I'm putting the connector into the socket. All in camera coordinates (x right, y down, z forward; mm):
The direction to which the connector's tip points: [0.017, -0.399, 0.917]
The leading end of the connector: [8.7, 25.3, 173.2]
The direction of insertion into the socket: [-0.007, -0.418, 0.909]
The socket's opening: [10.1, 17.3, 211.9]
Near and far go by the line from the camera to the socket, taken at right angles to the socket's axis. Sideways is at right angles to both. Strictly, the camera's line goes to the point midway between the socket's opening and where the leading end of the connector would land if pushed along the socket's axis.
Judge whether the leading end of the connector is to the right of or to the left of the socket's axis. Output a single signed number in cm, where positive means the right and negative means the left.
-0.1
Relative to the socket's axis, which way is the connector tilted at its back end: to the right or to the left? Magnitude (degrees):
left, 1 degree
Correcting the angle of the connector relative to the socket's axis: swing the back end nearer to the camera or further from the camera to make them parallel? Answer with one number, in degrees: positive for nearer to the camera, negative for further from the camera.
-1
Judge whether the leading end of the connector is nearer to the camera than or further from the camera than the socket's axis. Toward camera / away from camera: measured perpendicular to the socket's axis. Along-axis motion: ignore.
nearer
